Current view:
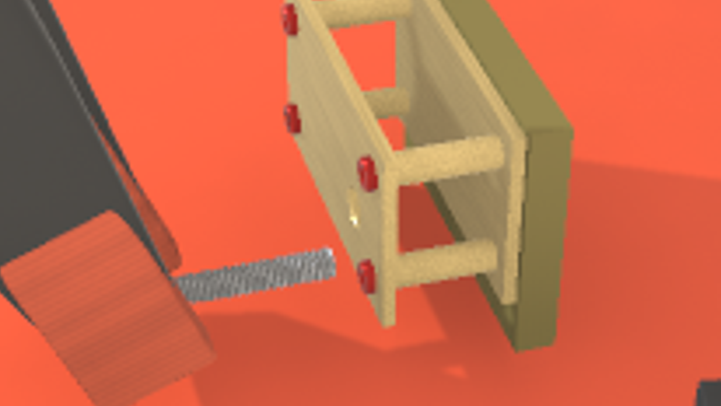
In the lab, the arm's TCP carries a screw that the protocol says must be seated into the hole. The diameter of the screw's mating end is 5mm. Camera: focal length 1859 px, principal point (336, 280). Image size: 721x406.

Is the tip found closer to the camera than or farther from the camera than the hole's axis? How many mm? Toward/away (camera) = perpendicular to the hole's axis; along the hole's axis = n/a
Unclear from this view: somewhere between 3 mm closer and 8 mm farther. I'd look again from closer, or from another side.

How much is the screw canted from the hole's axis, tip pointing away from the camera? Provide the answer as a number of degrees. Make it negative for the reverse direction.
0

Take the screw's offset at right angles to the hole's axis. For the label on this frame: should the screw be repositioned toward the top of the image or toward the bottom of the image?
Top

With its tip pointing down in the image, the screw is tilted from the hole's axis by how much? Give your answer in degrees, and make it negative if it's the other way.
0
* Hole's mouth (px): (354, 207)
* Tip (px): (331, 262)
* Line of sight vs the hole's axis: 77°
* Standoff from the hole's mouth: 4 mm
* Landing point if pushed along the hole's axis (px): (358, 257)
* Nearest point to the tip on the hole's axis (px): (327, 212)
